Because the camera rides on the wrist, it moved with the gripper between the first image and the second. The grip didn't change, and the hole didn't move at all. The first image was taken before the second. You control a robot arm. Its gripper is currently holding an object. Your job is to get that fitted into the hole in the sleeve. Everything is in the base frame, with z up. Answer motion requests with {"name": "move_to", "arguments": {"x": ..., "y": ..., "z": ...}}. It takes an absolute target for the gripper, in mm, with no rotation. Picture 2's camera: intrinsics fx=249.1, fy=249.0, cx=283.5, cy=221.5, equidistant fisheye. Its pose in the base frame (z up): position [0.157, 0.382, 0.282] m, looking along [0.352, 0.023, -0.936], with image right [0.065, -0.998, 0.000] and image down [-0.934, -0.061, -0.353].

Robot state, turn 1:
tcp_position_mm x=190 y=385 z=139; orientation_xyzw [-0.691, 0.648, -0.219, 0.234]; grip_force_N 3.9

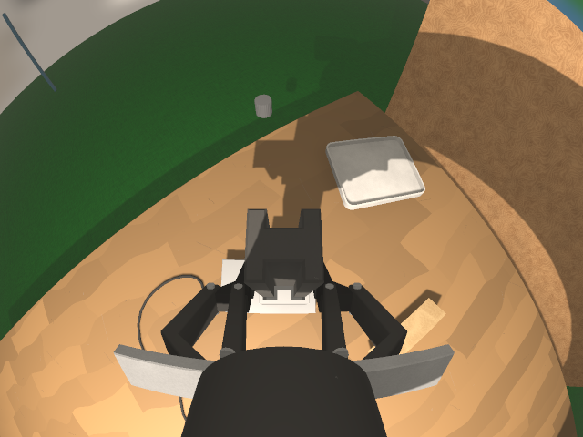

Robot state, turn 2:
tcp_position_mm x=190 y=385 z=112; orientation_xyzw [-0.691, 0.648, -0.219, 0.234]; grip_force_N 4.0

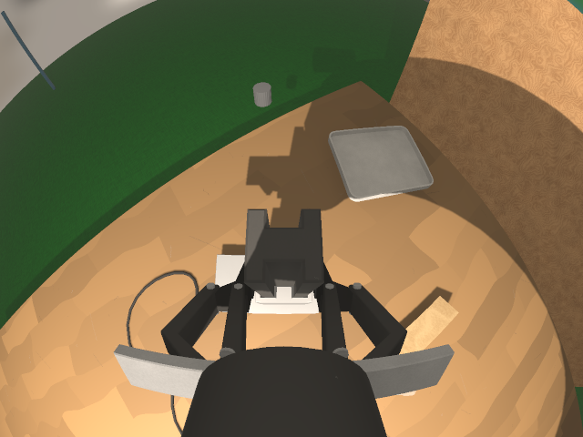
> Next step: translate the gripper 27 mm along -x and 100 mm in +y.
{"name": "move_to", "arguments": {"x": 163, "y": 485, "z": 112}}
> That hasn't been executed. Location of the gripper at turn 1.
x=190 y=385 z=139
